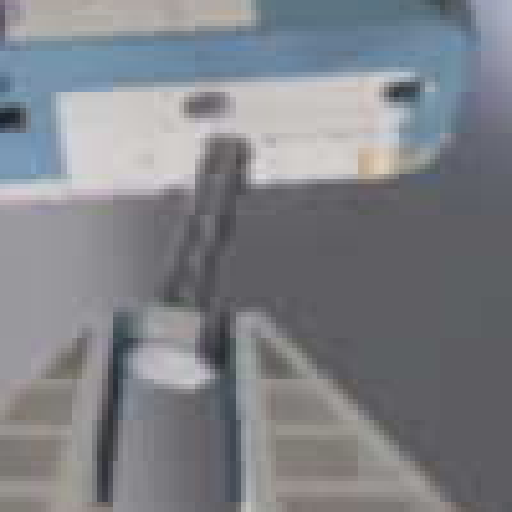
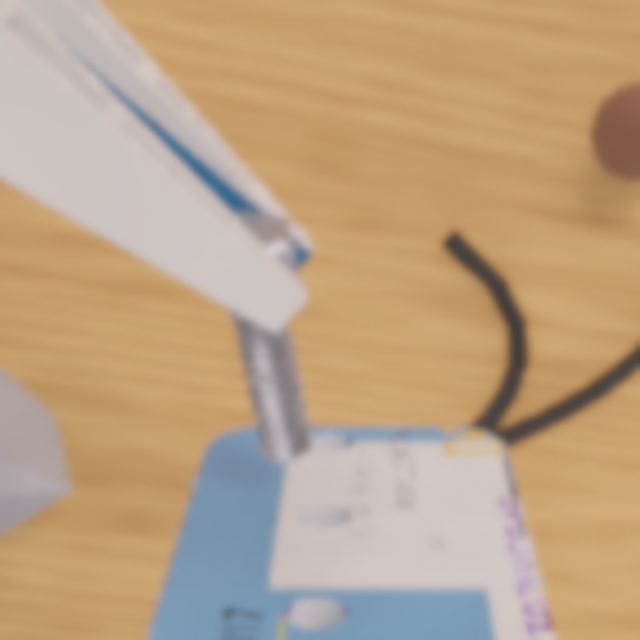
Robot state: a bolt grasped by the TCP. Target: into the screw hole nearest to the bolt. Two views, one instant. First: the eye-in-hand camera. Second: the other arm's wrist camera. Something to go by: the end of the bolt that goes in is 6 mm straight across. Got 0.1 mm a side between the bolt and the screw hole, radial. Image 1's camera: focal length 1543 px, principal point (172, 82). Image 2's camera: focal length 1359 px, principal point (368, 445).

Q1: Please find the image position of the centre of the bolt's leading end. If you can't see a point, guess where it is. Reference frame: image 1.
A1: (228, 148)
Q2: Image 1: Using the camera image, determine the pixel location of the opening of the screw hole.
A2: (209, 105)
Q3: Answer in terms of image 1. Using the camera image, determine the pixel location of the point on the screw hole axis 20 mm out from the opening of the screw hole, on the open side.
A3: (224, 264)
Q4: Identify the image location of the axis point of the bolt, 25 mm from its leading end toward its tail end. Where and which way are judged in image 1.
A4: (174, 344)
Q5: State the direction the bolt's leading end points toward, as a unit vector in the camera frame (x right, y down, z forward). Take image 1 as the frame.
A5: [0.24, -0.77, 0.58]
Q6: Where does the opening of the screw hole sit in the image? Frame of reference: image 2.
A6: (323, 516)
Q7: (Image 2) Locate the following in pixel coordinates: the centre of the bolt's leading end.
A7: (287, 447)
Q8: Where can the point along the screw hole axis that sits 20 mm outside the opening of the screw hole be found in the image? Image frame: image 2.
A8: (321, 346)
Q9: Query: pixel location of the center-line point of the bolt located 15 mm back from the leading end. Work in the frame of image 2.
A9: (264, 338)
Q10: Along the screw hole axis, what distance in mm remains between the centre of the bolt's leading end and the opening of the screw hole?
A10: 8 mm
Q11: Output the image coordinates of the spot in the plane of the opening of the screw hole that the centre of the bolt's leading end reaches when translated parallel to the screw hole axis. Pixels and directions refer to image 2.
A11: (289, 511)
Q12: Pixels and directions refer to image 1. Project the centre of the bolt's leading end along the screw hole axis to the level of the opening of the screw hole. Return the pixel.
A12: (222, 87)
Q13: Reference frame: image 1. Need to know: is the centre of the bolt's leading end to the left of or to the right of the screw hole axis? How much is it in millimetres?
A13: Right, 2 mm
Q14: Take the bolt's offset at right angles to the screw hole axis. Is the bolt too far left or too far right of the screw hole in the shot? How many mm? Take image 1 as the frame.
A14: Right, 2 mm
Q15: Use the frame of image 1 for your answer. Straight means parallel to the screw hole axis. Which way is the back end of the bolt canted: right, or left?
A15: It's canted left.
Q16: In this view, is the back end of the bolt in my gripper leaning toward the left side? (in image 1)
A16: Yes
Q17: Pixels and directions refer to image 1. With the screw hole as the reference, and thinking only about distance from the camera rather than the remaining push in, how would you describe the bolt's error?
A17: Closer to the camera than the target
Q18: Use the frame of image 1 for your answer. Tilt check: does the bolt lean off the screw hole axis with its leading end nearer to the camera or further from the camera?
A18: Further
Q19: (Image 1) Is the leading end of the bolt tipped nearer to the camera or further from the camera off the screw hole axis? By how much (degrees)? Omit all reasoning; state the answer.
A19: Further, 9 degrees
